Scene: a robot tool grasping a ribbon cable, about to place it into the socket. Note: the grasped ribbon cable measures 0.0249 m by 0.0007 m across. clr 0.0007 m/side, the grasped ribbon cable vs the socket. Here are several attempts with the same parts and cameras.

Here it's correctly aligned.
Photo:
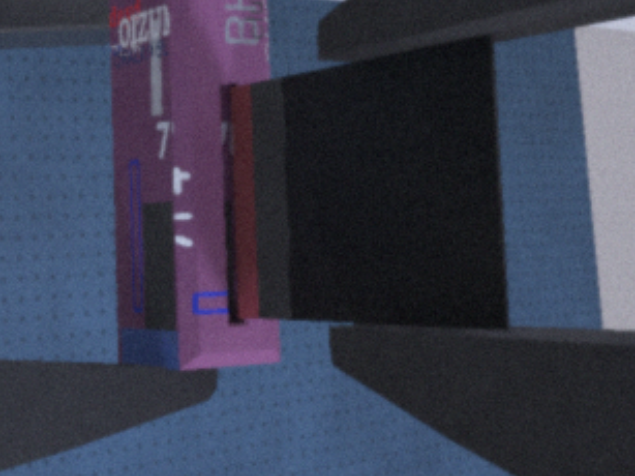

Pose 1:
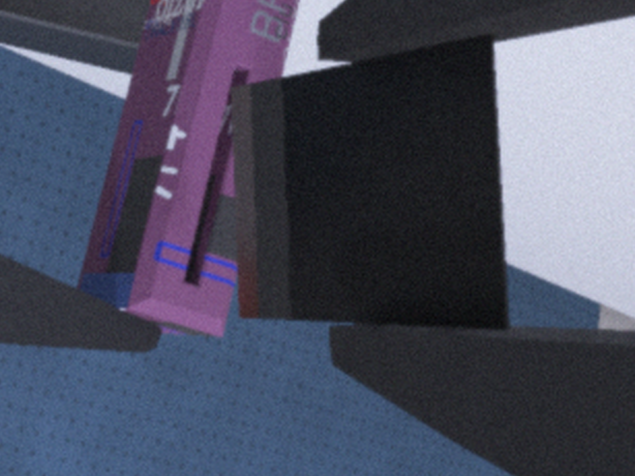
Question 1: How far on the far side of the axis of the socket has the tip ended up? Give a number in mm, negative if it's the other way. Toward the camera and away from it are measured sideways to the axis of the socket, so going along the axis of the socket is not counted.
-4

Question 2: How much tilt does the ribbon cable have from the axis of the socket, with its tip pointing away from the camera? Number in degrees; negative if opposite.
0

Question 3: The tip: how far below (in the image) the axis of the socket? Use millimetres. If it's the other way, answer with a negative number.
3

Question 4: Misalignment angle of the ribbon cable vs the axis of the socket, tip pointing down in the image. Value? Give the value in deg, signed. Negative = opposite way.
0

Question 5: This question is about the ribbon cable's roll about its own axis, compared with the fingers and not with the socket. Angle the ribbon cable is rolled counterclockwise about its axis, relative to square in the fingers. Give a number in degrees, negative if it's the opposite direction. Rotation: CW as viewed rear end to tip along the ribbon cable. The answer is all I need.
0
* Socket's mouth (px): [218, 172]
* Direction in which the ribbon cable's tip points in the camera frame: [-0.50, 0.11, 0.86]

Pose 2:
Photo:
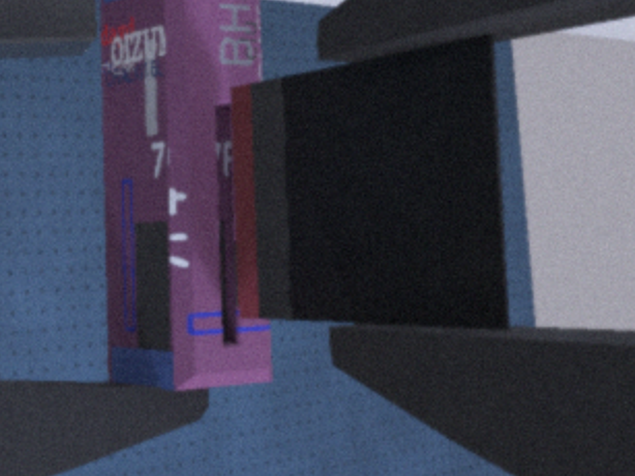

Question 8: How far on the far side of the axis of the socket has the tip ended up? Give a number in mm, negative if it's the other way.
0

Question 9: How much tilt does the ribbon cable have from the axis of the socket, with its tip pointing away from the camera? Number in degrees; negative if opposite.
3

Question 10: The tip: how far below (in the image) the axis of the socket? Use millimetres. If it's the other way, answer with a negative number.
-2

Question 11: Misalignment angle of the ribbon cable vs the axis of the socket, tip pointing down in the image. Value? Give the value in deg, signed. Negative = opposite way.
1

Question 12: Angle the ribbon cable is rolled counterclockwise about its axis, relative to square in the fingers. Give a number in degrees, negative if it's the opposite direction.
0
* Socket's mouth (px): [227, 222]
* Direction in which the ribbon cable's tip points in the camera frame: [-0.50, 0.11, 0.86]

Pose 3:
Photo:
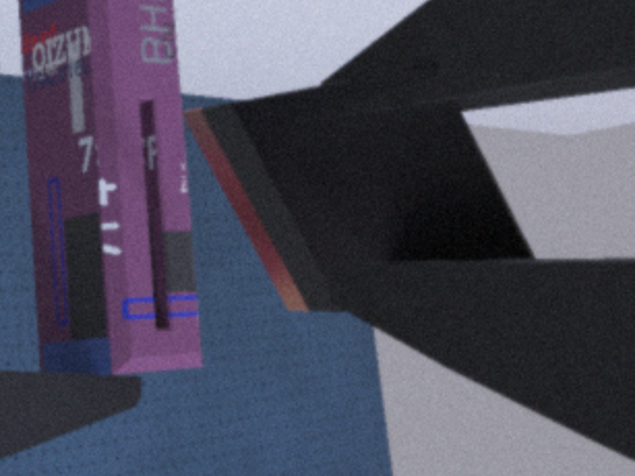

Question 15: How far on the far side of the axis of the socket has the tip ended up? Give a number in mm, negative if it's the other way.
2

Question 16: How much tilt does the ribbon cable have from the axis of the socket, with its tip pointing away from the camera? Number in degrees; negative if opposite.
10

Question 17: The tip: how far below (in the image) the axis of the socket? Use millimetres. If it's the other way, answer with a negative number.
2

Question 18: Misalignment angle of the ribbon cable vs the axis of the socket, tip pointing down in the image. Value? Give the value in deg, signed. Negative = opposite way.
-3

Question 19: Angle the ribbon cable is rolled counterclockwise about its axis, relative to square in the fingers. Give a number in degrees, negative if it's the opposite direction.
31
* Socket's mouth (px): [155, 212]
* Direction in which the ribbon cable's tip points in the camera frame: [-0.50, 0.11, 0.86]

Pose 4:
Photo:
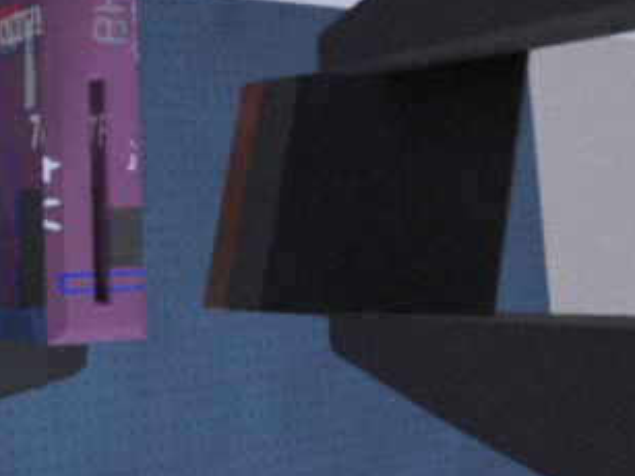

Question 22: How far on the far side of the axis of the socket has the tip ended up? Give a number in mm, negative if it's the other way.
5

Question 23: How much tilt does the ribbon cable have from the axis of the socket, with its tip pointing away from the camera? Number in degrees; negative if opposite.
-3

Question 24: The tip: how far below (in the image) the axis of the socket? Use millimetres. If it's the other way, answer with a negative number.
2

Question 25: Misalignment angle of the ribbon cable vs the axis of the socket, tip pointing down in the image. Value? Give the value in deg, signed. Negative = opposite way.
-1

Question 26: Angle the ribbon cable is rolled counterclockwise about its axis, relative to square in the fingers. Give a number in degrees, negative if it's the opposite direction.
-14
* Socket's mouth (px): [100, 189]
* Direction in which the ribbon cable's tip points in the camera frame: [-0.56, 0.09, 0.82]

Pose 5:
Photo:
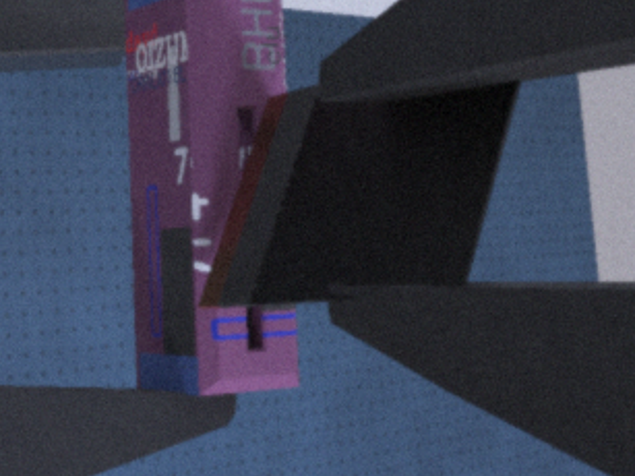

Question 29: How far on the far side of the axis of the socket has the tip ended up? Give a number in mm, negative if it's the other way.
-2

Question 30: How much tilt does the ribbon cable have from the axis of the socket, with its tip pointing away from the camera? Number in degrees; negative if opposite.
0

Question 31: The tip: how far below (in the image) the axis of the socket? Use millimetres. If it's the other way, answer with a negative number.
-3

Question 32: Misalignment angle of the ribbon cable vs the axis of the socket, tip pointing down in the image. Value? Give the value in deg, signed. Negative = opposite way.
2

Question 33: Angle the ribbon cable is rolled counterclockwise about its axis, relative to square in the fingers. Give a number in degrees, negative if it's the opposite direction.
-25
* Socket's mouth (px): [251, 227]
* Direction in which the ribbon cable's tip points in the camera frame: [-0.51, 0.15, 0.85]

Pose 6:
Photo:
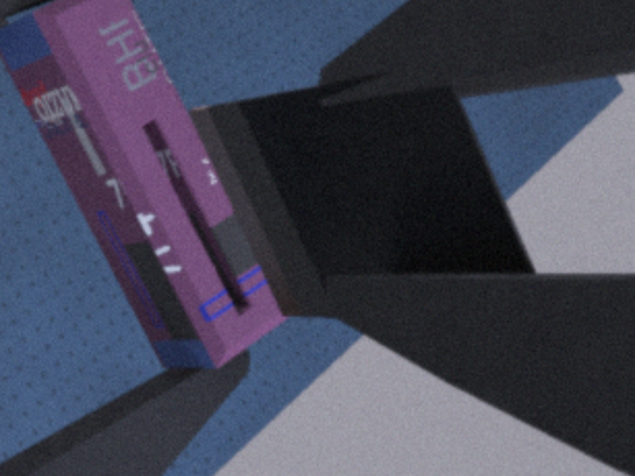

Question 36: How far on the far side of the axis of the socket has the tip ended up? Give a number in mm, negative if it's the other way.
-7

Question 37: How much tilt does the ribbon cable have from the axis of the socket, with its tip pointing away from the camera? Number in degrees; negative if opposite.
-1

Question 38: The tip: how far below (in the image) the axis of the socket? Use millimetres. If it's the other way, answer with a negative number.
0

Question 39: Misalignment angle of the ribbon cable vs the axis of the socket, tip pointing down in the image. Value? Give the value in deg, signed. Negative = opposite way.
-3

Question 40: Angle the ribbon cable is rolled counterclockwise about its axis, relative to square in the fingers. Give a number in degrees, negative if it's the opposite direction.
27
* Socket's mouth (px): [197, 216]
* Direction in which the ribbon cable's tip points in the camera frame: [-0.50, 0.11, 0.86]

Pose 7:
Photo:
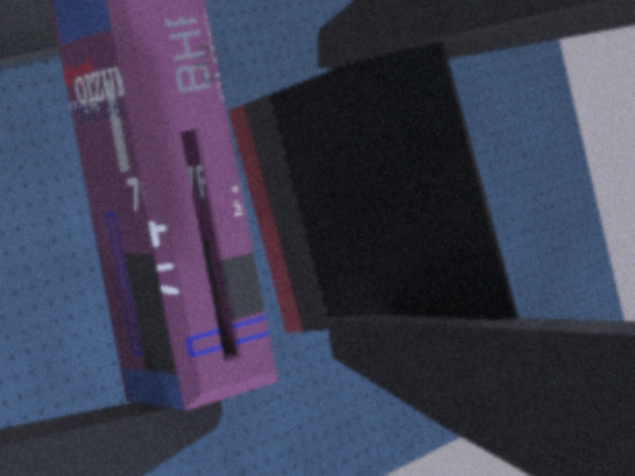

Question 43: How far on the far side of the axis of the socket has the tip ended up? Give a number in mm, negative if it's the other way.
1

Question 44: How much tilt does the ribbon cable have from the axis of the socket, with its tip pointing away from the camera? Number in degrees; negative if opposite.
7

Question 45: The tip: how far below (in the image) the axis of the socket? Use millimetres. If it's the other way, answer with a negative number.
-2

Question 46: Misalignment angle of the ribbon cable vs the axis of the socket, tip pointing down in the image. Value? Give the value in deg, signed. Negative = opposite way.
4

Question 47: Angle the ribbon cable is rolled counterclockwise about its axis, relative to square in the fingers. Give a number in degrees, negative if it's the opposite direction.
12
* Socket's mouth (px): [210, 243]
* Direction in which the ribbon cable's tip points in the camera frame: [-0.40, 0.18, 0.90]
